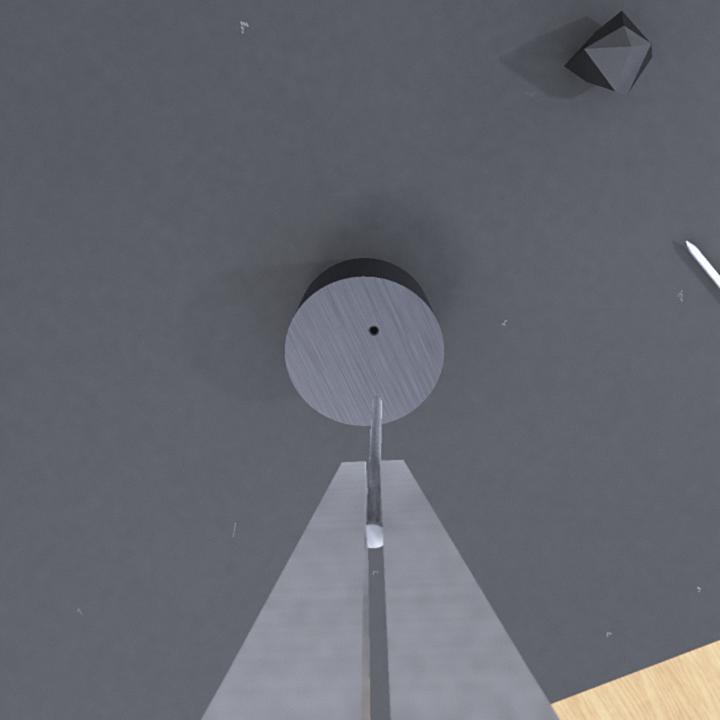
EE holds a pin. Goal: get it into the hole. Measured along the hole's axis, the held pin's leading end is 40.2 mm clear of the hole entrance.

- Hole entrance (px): (373, 330)
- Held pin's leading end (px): (377, 394)
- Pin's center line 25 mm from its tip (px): (375, 442)
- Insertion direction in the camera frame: [0.01, -0.36, 0.93]
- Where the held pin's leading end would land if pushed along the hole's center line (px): (375, 349)
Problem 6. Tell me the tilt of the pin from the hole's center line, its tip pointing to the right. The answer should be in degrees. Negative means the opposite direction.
2
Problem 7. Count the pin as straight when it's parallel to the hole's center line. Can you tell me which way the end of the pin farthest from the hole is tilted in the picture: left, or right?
Left
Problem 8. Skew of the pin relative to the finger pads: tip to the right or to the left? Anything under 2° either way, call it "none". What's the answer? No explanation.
Right
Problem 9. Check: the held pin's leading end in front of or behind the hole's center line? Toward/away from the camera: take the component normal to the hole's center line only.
Behind
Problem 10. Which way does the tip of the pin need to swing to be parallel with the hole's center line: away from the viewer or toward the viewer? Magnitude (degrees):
Away, 5°
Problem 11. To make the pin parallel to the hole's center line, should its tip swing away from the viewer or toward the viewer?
Away
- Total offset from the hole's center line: 7.7 mm
